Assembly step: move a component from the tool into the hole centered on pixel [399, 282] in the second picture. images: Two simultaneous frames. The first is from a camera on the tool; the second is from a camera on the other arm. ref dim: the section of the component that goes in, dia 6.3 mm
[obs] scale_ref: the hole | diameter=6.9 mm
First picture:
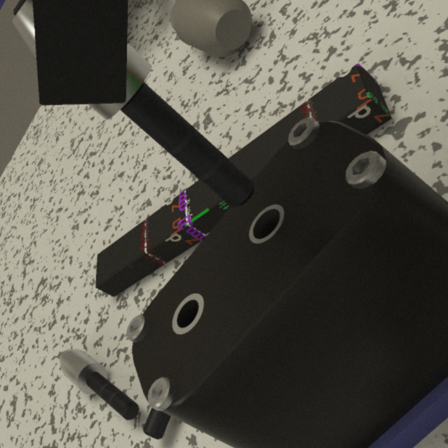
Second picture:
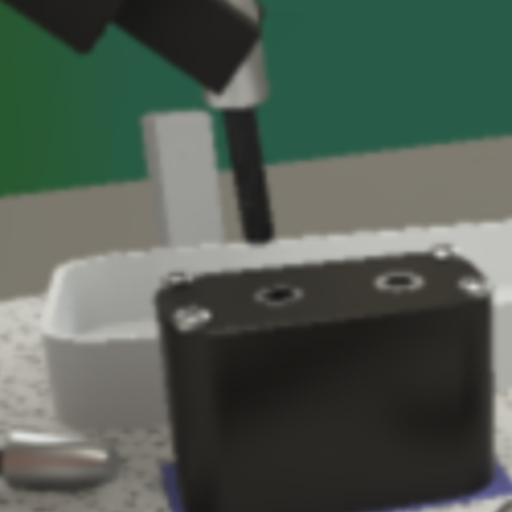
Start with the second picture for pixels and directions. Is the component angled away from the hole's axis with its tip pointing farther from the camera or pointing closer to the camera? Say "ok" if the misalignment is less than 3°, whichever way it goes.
farther

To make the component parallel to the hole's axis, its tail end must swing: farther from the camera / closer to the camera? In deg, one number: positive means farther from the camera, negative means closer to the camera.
+8

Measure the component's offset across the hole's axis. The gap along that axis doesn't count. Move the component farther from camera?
Yes

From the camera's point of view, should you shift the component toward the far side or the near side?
The far side

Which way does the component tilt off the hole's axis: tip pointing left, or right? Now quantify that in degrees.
4° right

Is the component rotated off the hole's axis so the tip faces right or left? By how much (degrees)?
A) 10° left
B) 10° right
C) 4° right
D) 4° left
C

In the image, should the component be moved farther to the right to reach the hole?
Yes

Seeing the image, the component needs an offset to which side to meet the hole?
The right
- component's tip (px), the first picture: [244, 197]
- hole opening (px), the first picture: [187, 313]
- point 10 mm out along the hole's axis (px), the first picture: [152, 292]
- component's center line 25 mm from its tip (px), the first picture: [148, 111]
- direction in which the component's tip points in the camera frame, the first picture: [0.76, 0.59, 0.26]
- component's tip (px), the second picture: [260, 241]
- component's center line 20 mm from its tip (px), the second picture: [244, 146]
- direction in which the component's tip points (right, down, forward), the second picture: [0.03, 0.82, 0.57]
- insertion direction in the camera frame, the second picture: [-0.01, 0.89, 0.45]
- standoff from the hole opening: 10.2 mm
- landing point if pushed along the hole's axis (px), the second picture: [264, 290]
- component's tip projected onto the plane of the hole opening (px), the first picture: [282, 223]

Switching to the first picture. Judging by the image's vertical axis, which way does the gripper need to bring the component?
Down

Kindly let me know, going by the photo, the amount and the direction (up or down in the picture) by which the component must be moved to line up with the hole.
Down, 26.0 mm
